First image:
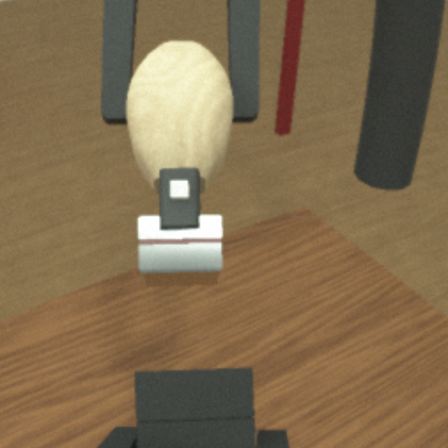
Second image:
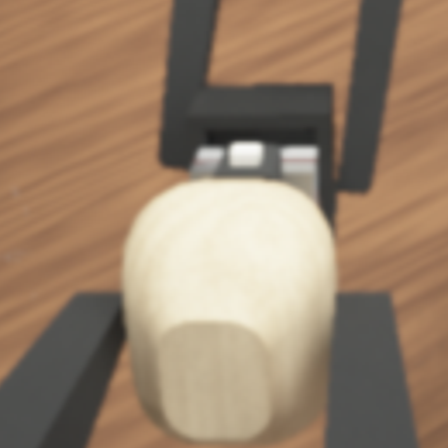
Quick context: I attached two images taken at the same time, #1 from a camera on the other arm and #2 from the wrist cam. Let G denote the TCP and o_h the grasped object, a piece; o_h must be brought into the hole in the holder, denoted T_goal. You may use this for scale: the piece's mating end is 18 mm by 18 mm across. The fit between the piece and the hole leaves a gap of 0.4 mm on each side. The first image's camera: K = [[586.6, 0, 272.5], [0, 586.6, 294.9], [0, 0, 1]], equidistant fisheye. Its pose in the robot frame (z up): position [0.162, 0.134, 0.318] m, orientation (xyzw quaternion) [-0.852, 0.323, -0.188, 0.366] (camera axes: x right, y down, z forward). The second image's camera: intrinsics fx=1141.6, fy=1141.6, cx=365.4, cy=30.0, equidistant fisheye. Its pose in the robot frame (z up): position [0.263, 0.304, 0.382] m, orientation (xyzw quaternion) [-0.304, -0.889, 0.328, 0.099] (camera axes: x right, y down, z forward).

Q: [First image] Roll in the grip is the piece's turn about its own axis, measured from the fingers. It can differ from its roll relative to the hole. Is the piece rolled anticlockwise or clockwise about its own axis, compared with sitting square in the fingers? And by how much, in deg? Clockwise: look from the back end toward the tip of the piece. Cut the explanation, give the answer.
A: 0 deg
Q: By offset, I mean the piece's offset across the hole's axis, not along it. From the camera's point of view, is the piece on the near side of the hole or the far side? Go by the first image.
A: The near side.
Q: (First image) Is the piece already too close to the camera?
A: Yes
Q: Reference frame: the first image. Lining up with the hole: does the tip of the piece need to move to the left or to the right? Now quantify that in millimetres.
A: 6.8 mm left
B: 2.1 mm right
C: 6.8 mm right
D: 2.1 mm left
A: B
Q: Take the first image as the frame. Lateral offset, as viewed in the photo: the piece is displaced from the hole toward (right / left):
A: Left
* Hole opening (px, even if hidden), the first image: (193, 371)
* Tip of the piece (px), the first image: (181, 279)
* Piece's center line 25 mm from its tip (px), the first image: (180, 177)
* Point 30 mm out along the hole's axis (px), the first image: (189, 245)
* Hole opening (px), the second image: (260, 184)
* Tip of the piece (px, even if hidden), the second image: (261, 202)
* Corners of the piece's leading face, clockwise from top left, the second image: (204, 151), (313, 149), (317, 252), (210, 253)
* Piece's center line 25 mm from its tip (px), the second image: (245, 263)
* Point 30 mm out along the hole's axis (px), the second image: (243, 246)
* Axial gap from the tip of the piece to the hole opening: 21.1 mm
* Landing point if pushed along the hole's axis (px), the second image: (271, 162)
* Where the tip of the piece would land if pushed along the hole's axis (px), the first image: (184, 371)
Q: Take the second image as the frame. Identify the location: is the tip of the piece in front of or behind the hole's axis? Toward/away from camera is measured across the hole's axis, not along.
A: In front
